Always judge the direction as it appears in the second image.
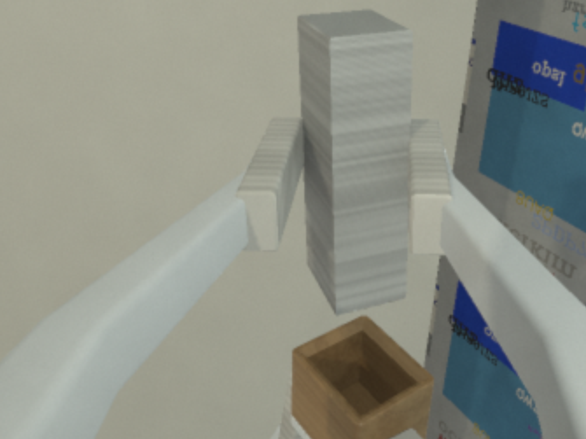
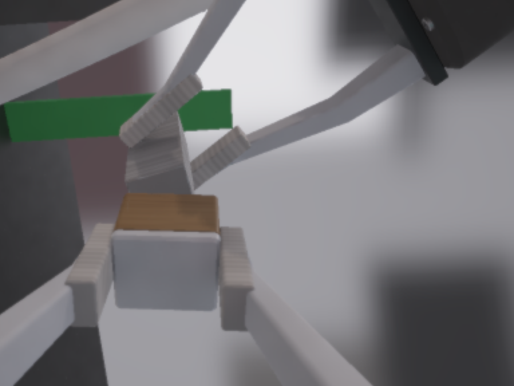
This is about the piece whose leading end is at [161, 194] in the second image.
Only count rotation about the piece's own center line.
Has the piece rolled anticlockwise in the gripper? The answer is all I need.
no

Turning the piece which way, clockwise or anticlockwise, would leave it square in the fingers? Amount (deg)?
24° anticlockwise
